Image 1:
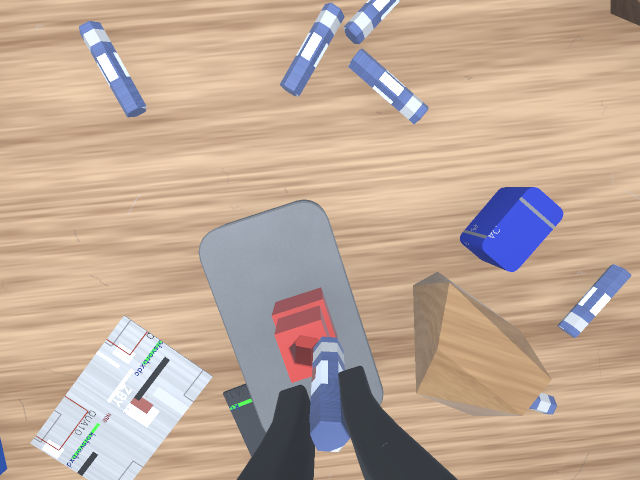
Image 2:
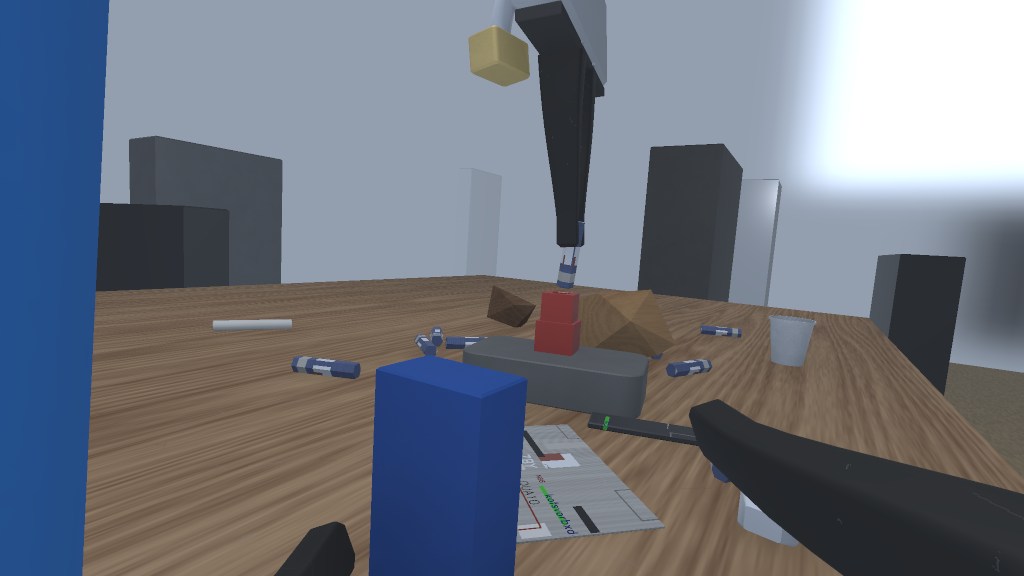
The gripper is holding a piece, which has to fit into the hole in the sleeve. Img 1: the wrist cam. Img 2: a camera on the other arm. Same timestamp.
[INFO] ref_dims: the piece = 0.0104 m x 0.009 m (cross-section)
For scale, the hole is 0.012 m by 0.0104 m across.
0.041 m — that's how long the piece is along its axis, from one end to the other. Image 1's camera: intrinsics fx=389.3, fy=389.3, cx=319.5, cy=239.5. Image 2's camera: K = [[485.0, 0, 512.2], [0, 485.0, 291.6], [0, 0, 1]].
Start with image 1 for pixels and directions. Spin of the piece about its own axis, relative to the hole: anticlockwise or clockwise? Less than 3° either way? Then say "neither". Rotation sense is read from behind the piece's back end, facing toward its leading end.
Anticlockwise
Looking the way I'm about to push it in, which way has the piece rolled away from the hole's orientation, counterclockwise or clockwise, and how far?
Counterclockwise, 8.3°.
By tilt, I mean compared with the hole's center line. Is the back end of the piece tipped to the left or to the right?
left
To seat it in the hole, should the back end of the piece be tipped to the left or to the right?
right
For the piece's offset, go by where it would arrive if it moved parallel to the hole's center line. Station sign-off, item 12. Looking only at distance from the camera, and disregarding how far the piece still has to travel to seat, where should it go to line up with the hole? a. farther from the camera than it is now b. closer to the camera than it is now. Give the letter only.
a
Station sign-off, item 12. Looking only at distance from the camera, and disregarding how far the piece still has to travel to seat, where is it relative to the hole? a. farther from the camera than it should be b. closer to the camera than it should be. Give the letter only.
b
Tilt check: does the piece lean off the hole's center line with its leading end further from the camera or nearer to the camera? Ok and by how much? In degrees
Nearer, 8.1°
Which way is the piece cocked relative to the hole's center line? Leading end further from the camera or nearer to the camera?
Nearer
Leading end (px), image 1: [328, 348]
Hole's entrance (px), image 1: [306, 351]
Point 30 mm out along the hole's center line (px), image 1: [305, 396]
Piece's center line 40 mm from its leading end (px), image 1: [329, 434]
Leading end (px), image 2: [564, 286]
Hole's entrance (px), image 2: [561, 292]
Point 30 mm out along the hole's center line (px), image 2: [564, 243]
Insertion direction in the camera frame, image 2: [-0.06, 0.99, 0.10]
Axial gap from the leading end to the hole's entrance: 3 mm
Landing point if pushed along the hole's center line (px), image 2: [564, 291]
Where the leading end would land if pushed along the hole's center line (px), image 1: [327, 344]
